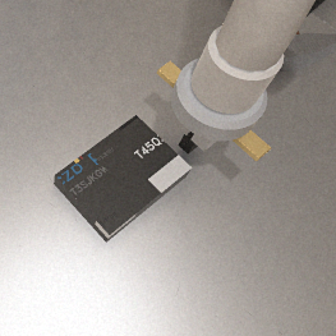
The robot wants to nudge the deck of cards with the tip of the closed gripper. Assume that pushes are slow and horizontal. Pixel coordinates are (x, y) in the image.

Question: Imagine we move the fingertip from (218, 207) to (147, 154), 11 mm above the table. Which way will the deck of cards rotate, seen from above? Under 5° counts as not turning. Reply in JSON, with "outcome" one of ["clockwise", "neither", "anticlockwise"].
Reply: {"outcome": "anticlockwise"}
